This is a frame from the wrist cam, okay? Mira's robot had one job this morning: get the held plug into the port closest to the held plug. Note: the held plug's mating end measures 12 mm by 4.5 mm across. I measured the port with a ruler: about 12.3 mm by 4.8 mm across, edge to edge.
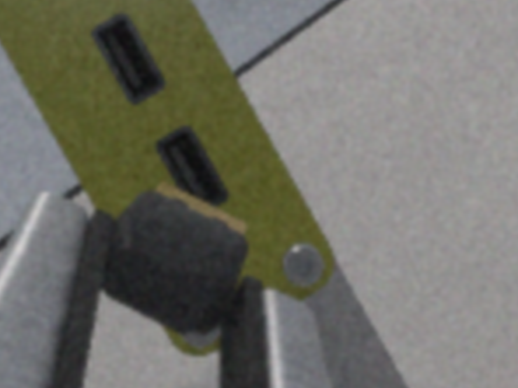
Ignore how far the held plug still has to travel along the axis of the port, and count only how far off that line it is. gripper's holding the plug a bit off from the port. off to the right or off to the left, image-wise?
to the left
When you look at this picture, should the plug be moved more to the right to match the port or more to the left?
right
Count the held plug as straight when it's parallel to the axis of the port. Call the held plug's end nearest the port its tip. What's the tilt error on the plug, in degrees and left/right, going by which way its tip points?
11° right
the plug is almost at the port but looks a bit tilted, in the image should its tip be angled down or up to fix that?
its tip should be angled up.
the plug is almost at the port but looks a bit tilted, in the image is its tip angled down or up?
its tip is angled down.
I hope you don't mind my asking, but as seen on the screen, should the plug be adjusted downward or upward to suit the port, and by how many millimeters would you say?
Downward, 3.8 mm
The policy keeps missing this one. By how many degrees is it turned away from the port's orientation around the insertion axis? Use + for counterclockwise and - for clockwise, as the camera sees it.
36°
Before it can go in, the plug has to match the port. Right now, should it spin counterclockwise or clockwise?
clockwise
